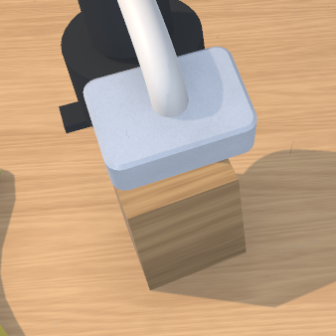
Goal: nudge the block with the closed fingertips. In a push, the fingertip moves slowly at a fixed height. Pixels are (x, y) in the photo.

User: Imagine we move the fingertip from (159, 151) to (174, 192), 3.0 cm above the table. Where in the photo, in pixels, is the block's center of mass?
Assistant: (177, 202)

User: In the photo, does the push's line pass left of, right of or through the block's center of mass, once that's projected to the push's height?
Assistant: Through it

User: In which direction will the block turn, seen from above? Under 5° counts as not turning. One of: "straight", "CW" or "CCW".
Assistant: straight
